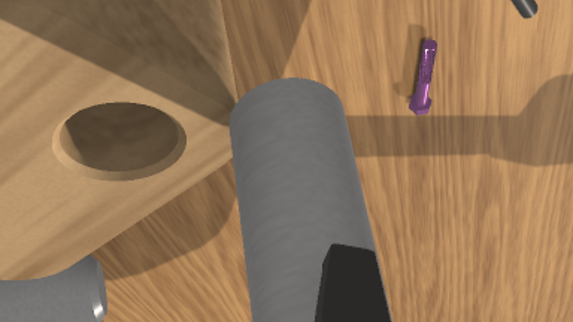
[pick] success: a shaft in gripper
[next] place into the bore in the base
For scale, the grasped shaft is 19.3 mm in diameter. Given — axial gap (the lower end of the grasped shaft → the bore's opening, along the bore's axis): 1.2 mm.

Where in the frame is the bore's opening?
(120, 144)
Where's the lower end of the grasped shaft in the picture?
(285, 113)
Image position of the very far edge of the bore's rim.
(130, 176)
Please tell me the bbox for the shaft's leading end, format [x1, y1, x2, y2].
[240, 78, 330, 144]
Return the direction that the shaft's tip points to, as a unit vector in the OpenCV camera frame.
[-0.15, -0.83, 0.54]
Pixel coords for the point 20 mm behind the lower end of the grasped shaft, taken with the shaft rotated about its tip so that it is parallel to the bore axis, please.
(306, 214)
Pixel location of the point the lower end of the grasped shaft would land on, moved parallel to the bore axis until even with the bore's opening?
(284, 107)
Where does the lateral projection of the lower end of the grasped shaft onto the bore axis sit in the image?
(121, 150)
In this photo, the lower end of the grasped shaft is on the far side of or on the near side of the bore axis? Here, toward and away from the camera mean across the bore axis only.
Near side
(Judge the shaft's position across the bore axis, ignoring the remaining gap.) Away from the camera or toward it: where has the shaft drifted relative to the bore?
Toward it
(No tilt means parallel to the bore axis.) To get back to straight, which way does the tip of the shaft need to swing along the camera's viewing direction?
Toward the camera
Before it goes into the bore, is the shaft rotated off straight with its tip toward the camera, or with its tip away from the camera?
It's rotated with its tip away from the camera.
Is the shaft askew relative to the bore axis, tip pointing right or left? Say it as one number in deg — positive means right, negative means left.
2
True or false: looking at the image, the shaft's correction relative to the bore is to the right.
False
